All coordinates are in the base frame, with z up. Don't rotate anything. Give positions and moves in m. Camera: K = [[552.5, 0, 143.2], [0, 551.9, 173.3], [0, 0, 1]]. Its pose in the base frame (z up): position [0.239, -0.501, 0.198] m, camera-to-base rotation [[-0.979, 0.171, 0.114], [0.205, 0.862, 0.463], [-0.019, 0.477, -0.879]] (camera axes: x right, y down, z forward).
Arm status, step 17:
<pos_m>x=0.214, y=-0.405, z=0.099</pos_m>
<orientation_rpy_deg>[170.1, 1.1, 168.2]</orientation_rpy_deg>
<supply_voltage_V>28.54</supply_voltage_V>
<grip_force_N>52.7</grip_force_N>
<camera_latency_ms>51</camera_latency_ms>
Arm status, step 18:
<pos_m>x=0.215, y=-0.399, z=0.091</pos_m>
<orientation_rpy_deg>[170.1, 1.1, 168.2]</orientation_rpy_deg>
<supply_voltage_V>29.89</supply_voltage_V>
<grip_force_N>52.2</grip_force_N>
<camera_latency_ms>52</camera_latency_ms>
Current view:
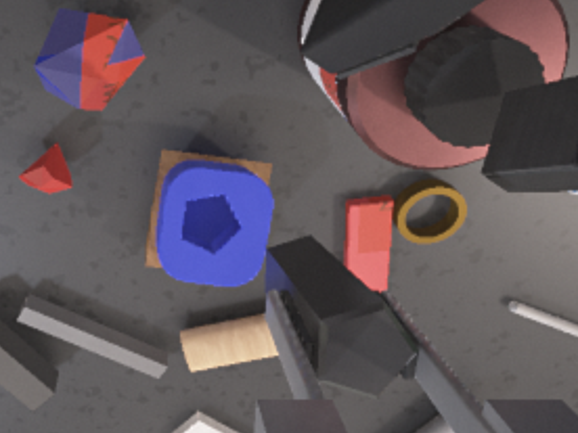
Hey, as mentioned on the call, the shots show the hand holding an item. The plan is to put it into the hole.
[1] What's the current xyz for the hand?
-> x=0.215, y=-0.399, z=0.091
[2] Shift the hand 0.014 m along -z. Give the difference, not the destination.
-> x=0.000, y=0.000, z=-0.014
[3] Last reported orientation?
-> [170.1, 1.1, 168.2]
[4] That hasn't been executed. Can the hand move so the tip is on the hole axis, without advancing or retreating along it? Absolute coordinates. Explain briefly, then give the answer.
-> Now at x=0.215, y=-0.399, z=0.091
Move by x=0.018, y=-0.007, z=0.000
x: 0.215 + 0.018 = 0.233
y: -0.399 - 0.007 = -0.406
z: 0.091 + 0.000 = 0.091
Answer: x=0.233, y=-0.406, z=0.091
